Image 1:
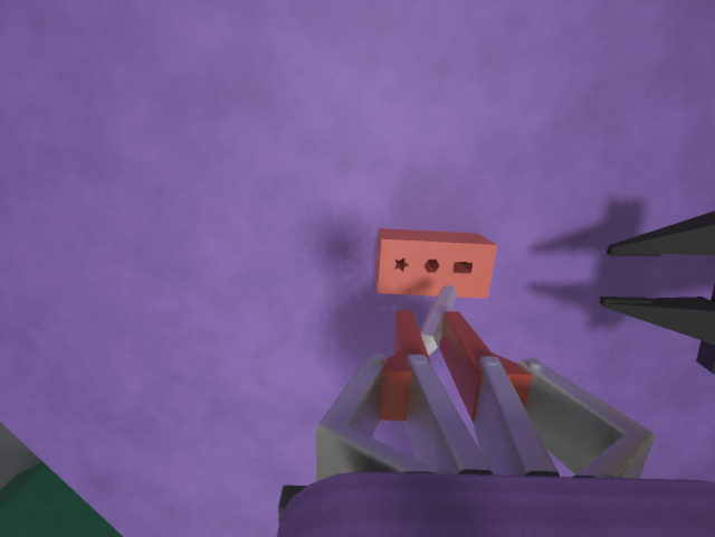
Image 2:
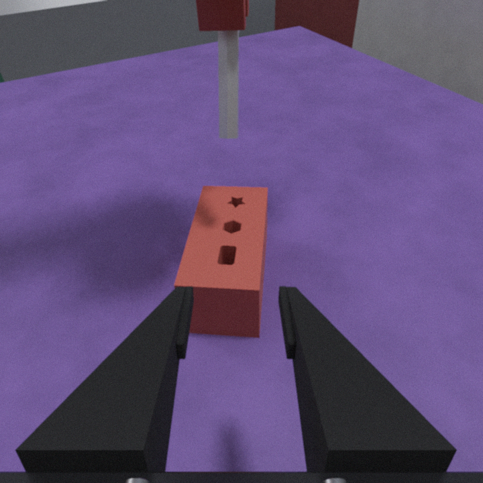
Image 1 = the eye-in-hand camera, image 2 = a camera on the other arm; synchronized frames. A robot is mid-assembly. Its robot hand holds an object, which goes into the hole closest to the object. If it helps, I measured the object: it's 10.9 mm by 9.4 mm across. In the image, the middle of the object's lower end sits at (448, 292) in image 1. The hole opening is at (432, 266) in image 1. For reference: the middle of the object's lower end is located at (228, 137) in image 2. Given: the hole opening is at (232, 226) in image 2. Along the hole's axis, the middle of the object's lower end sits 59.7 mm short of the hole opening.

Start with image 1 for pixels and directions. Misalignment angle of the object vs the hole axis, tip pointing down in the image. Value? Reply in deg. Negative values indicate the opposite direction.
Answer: 1
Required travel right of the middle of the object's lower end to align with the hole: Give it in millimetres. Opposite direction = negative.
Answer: 2.2
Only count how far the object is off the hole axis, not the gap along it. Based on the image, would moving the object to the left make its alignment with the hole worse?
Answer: Yes
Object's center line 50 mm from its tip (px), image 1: (434, 324)
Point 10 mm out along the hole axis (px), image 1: (434, 269)
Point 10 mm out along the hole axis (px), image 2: (231, 213)
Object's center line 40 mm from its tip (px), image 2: (228, 53)
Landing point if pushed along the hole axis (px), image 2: (234, 224)
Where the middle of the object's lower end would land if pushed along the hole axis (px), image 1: (429, 264)
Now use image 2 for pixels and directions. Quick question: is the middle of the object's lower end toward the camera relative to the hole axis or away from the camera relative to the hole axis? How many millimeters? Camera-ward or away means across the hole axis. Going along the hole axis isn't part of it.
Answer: Away, 2.1 mm
